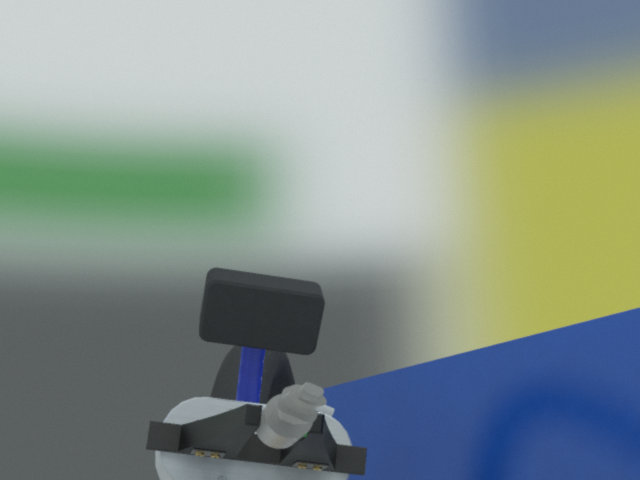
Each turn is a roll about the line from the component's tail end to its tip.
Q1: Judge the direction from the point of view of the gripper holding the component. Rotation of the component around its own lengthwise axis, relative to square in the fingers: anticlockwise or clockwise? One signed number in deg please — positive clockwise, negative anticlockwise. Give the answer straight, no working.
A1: -15

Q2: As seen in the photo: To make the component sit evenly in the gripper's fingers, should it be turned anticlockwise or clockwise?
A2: Anticlockwise

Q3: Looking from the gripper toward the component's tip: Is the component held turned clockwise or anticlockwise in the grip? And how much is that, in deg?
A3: Anticlockwise, 15°

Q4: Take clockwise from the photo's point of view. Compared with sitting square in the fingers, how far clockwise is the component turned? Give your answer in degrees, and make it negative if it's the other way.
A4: 15
